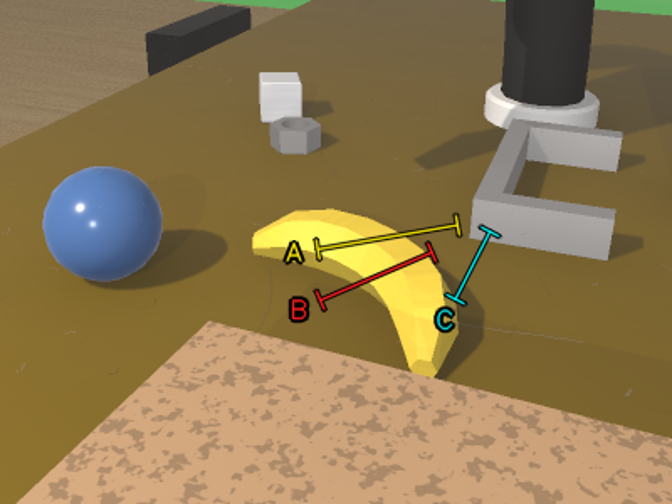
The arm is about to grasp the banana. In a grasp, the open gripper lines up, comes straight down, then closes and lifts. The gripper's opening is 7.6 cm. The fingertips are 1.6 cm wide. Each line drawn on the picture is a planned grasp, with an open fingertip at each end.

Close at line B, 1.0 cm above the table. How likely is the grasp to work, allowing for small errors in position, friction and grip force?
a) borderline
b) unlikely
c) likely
c
